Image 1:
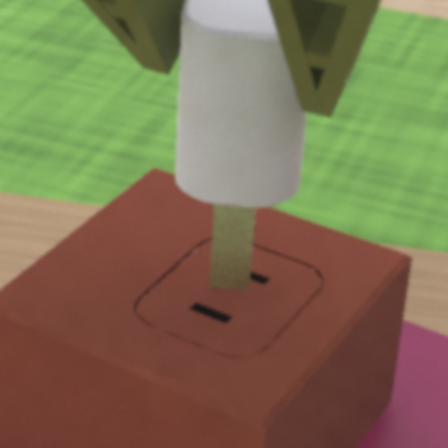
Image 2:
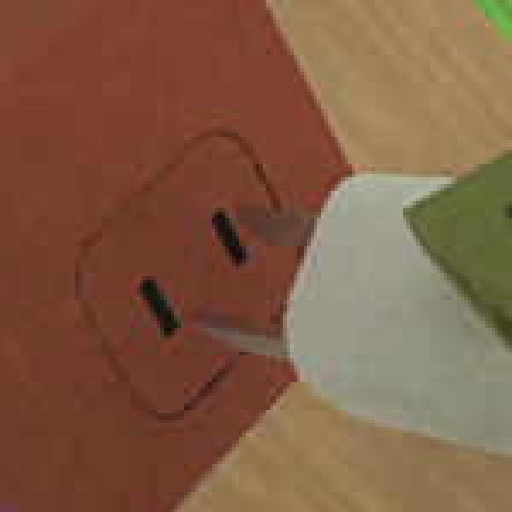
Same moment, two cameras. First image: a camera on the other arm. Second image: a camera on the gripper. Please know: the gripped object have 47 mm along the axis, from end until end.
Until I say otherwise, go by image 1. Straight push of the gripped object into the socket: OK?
No. Twist the gripped object 26° clockwise, as seen from its rear end. Then guide it straight in.
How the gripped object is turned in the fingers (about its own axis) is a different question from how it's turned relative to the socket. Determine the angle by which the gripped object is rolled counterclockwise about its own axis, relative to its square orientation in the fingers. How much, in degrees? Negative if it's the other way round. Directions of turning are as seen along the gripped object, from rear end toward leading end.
22
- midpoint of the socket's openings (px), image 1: (230,293)
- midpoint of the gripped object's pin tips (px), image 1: (231,265)
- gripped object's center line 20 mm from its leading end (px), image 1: (239,160)
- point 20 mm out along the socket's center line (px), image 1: (236,191)
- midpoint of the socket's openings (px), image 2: (195,272)
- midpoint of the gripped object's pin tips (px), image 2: (230,275)
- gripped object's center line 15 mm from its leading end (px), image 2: (337,291)
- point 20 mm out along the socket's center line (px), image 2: (331,292)
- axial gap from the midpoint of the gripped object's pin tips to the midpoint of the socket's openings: 5.6 mm
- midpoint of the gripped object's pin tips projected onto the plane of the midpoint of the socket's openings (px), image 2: (195,270)
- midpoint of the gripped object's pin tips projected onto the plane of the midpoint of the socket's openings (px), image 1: (230,292)
